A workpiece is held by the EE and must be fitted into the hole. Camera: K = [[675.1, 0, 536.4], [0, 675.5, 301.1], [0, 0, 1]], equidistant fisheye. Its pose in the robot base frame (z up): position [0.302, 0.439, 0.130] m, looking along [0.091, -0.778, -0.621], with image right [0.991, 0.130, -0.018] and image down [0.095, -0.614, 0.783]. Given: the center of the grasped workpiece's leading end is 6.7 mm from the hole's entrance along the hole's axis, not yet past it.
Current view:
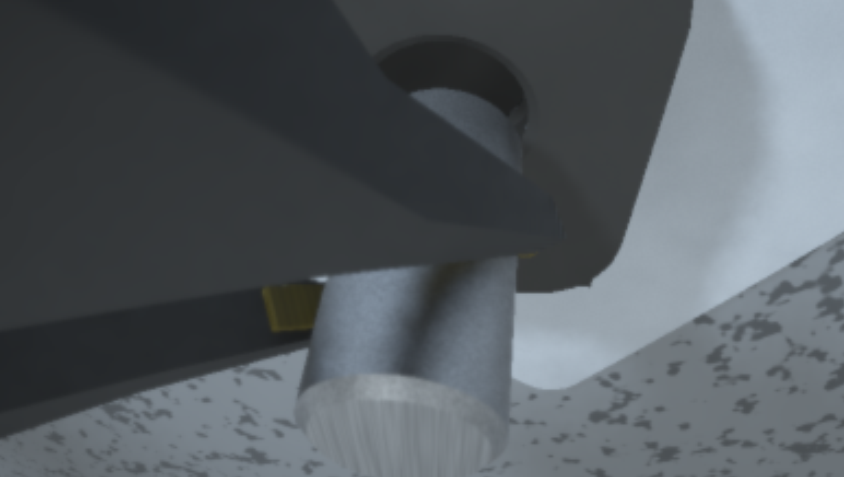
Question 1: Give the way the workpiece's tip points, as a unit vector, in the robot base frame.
[0.00, 0.00, -1.00]
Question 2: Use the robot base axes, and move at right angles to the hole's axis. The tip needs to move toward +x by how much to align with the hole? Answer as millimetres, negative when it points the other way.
-1
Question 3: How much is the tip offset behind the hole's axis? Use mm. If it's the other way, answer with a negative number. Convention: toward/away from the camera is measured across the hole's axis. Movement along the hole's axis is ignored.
1
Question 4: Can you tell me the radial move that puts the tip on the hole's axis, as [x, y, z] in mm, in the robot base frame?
[-1.5, 1.1, 0.0]
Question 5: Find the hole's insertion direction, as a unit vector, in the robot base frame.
[0.00, 0.00, -1.00]
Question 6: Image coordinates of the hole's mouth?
(442, 118)
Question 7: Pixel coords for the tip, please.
(446, 146)
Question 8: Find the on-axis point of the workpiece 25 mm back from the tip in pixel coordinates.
(428, 248)
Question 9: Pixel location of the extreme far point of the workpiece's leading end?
(436, 192)
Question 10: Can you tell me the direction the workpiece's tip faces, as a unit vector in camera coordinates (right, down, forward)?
[0.02, -0.78, 0.62]
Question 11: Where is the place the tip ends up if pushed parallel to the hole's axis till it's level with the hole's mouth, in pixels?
(450, 123)
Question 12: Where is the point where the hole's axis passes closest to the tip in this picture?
(438, 140)
